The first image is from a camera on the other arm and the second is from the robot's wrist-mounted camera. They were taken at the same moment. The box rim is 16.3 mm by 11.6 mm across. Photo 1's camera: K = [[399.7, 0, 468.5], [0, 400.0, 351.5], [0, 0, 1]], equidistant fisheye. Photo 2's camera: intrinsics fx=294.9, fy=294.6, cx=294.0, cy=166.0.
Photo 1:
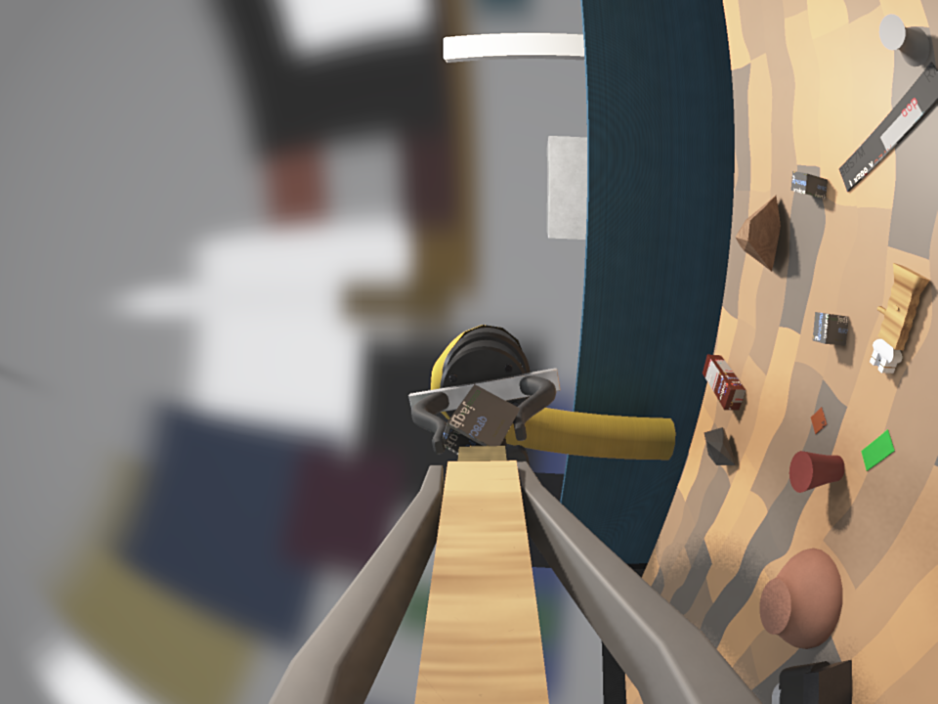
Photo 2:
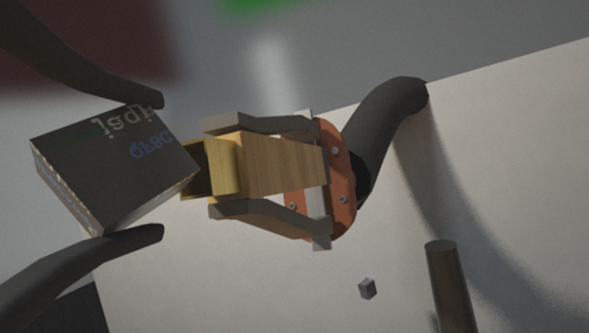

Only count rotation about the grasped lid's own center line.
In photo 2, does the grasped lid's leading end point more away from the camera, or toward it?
Away
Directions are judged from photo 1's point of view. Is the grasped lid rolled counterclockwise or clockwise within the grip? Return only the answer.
Clockwise
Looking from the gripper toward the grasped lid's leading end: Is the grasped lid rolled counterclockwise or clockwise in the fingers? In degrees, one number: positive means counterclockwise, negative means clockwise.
26
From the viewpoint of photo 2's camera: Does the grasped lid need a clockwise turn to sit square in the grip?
Yes
